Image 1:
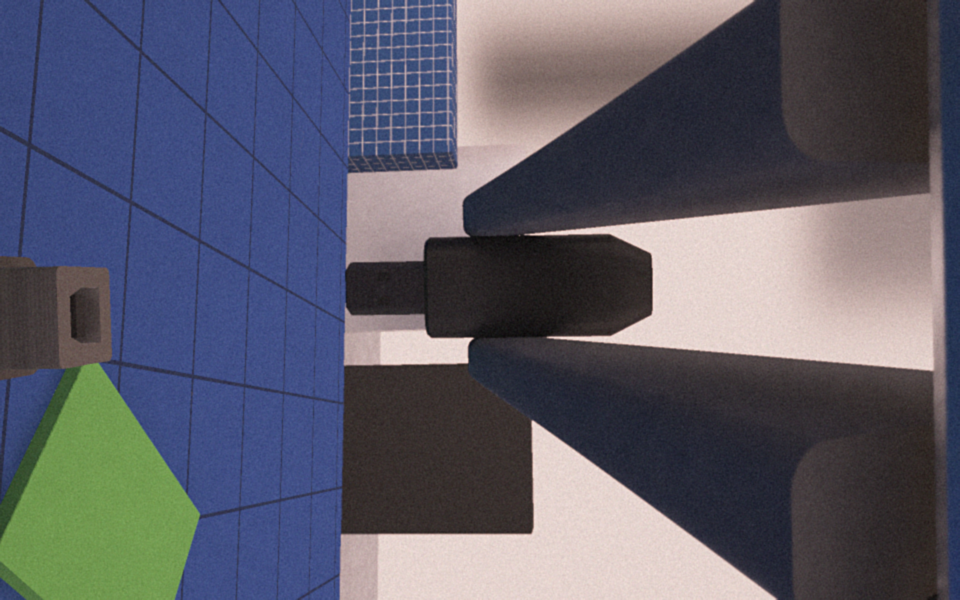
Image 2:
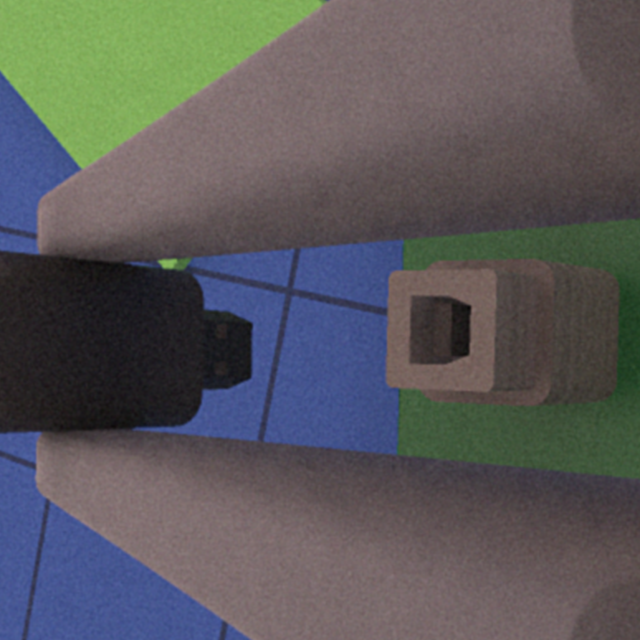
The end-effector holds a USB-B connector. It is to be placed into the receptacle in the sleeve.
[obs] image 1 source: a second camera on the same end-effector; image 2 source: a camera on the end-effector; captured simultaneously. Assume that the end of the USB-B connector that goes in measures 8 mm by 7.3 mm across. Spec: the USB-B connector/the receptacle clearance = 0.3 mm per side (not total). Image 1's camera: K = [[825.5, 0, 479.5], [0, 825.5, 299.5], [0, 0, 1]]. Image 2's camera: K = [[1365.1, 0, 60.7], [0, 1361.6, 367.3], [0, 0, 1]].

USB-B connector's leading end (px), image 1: (350, 288)
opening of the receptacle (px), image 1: (85, 315)
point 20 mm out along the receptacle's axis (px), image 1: (215, 312)
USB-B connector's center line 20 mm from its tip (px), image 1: (482, 286)
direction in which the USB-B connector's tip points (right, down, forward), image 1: [-1.00, 0.02, 0.07]
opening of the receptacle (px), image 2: (439, 329)
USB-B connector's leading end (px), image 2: (223, 350)
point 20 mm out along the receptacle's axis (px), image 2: (360, 326)
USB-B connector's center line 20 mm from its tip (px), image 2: (98, 346)
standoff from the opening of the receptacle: 38.9 mm
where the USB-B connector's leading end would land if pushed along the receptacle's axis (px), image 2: (398, 353)
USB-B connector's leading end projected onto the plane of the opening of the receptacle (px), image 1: (104, 295)
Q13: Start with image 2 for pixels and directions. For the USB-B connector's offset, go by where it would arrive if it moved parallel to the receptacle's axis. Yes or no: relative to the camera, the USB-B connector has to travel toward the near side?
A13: Yes
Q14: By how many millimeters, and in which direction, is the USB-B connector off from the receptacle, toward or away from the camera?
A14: 5.3 mm away from the camera
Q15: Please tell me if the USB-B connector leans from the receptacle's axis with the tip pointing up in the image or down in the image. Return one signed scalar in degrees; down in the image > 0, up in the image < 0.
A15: 1
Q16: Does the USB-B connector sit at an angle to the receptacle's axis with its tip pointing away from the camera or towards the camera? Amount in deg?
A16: 1° towards
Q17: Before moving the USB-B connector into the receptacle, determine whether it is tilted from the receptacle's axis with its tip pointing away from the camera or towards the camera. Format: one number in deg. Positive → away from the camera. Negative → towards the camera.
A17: -1
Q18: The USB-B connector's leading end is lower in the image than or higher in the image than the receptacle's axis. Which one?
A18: lower
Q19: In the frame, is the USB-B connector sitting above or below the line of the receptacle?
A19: Below
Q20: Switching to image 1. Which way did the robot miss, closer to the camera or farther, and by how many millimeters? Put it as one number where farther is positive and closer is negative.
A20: +5.3 mm
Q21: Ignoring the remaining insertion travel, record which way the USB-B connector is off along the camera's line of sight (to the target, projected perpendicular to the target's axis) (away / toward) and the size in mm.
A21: Away, 5.3 mm
